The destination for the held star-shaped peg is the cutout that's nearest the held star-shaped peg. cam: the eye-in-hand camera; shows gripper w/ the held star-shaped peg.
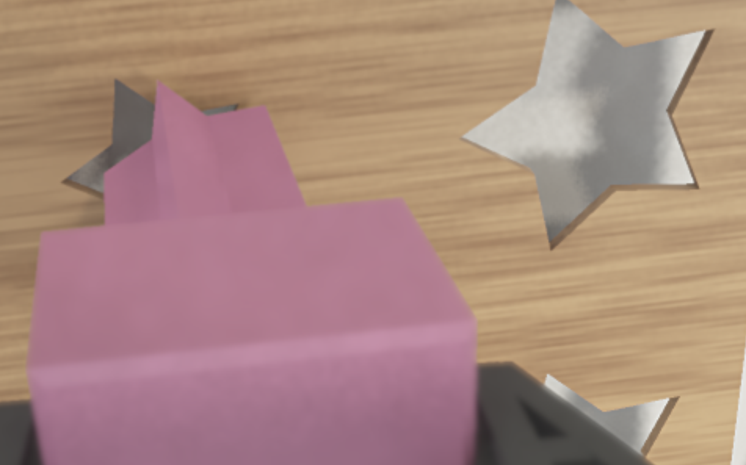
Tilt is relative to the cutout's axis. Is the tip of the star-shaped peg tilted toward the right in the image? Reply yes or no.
no
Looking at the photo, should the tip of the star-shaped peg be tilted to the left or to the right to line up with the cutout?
To the right.
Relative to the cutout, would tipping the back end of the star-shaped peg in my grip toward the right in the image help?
No
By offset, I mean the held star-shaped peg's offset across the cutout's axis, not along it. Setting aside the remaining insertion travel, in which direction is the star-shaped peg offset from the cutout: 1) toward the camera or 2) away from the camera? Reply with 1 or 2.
1
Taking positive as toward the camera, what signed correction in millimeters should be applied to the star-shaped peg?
-2.4 mm
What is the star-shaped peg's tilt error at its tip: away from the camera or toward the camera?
The tip is off by 2° away from the camera.
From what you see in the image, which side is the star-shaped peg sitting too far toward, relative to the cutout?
The right
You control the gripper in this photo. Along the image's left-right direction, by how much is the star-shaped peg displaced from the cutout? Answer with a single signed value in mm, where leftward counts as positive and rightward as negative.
-4.3 mm
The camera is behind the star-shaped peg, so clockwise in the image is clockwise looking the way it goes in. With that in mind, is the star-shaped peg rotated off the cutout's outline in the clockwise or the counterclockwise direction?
It's rotated off in the clockwise direction.
